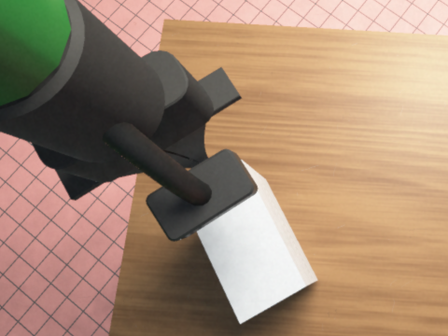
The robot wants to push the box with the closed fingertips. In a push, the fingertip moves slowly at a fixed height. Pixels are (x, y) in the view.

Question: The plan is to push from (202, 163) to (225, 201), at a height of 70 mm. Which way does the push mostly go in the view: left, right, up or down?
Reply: down

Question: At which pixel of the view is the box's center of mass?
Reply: (255, 240)

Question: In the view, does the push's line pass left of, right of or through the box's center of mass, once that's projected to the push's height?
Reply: Through it

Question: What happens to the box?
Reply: It slides along with almost no turn.
